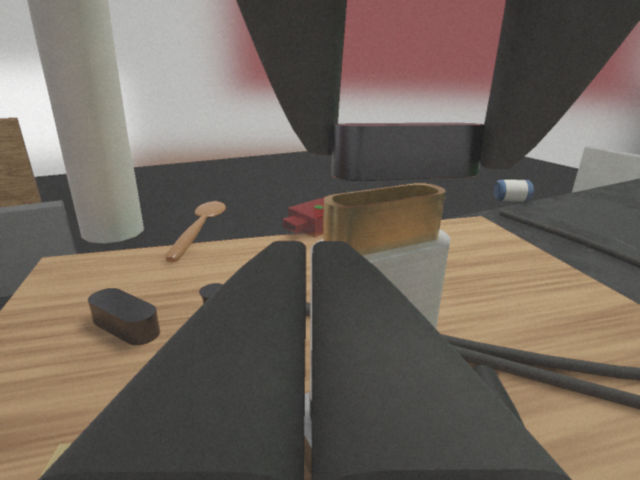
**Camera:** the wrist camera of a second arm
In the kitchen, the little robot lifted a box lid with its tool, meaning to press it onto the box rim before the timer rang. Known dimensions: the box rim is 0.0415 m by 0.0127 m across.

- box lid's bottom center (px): (405, 174)
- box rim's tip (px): (386, 194)
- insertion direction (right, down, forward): [-0.01, 0.91, 0.41]
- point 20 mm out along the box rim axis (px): (392, 127)
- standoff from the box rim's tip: 5.5 mm
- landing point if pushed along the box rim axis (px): (403, 191)
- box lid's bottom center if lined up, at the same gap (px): (388, 176)
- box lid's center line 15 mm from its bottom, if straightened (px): (410, 124)
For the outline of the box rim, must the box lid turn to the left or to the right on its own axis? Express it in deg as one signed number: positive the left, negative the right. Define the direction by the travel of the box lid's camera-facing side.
-14
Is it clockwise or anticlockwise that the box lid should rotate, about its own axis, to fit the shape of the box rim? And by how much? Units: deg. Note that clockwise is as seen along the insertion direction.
anticlockwise, 14°
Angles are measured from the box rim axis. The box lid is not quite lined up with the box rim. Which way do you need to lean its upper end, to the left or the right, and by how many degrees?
To the right, 2°
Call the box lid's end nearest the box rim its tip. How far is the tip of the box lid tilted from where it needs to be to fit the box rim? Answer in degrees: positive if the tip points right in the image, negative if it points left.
+2°
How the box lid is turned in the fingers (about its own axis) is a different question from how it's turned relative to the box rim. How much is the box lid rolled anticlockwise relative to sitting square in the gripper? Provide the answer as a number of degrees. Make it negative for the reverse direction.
22
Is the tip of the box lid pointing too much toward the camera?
Yes
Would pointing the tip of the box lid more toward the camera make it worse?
Yes
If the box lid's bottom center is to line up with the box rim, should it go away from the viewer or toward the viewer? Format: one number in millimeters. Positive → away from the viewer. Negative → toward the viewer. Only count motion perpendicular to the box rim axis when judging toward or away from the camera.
-4.0
